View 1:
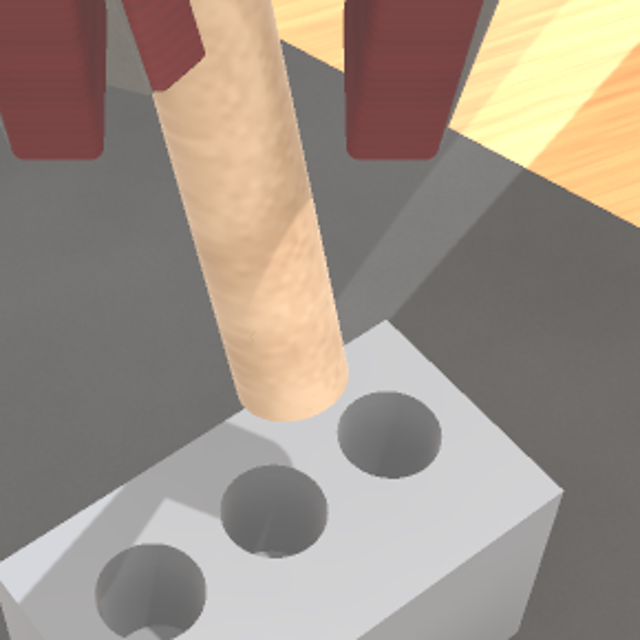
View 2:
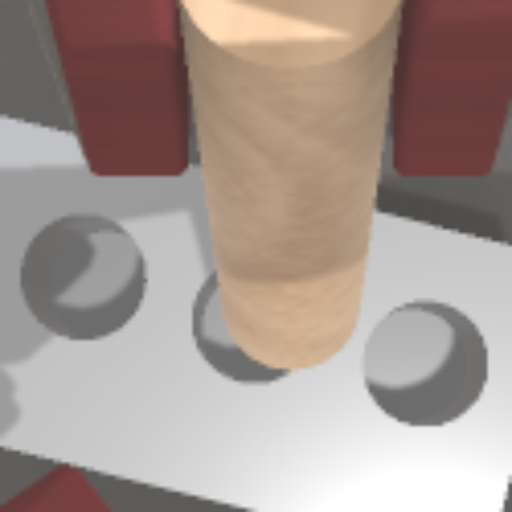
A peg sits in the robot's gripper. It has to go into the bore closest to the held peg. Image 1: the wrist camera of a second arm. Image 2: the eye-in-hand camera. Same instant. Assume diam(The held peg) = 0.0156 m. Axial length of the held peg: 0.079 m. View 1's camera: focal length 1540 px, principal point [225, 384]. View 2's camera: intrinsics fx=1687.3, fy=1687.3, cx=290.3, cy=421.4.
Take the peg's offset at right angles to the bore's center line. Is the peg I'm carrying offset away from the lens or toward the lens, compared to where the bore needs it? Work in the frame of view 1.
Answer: It's offset away from the lens.
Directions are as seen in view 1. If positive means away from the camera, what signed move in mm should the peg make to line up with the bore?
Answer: -4 mm
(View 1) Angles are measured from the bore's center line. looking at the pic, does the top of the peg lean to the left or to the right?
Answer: left
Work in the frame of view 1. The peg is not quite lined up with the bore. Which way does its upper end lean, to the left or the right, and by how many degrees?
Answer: To the left, 12°
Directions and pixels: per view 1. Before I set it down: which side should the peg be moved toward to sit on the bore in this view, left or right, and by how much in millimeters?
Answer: Left, 2 millimeters
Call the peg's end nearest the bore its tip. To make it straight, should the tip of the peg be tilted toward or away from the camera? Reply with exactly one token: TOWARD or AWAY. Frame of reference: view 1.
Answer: AWAY
